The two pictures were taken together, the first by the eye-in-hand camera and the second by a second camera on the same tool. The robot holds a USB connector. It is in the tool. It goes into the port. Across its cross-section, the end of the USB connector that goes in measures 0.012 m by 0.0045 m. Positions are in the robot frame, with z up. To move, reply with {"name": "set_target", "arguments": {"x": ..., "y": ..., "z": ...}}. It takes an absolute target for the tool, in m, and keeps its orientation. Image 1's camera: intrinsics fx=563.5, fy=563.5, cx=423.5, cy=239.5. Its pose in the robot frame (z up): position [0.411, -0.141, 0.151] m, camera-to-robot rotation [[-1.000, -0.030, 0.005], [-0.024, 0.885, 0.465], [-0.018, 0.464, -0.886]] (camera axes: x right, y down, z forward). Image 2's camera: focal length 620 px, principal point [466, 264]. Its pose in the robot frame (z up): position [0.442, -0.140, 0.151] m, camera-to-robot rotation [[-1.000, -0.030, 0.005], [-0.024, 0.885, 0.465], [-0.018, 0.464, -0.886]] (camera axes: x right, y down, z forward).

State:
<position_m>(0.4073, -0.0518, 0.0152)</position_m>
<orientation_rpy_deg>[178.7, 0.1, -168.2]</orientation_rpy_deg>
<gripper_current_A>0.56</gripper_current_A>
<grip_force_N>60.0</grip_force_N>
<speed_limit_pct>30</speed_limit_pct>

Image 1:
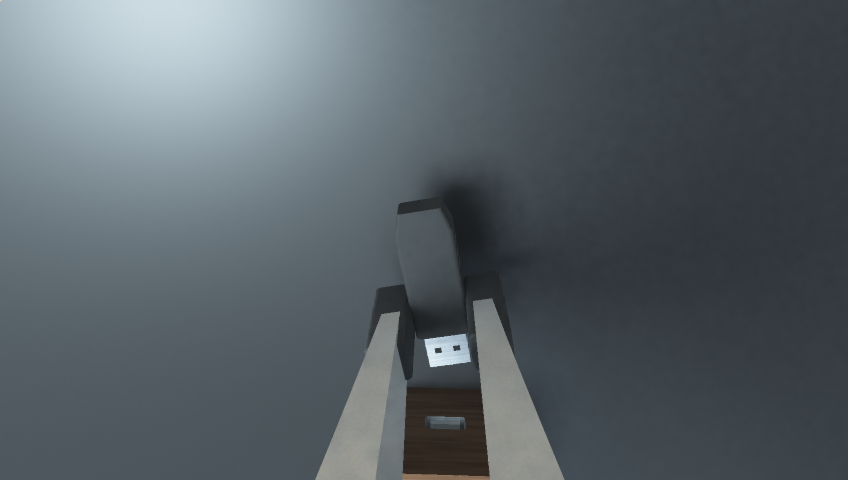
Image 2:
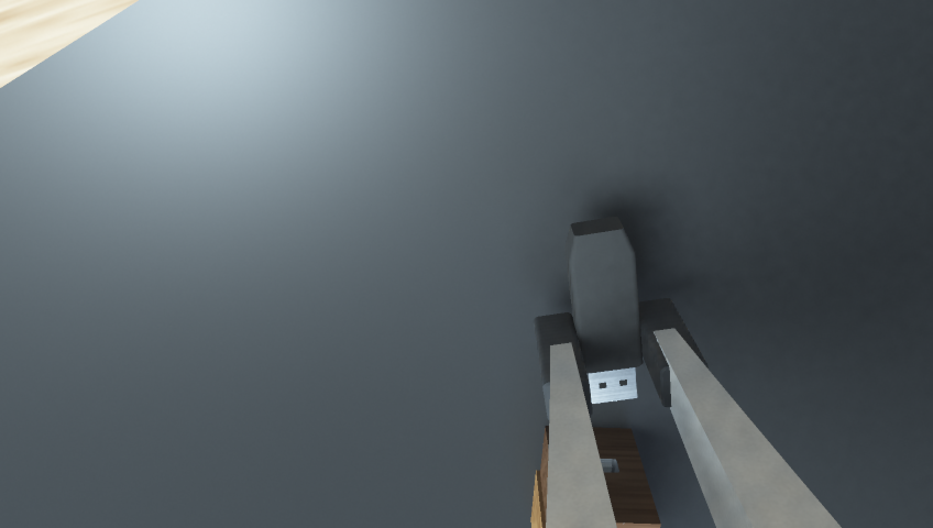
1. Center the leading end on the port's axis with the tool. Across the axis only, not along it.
{"name": "set_target", "arguments": {"x": 0.4075, "y": -0.0518, "z": 0.0109}}

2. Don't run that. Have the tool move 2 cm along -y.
{"name": "set_target", "arguments": {"x": 0.4073, "y": -0.0718, "z": 0.0152}}
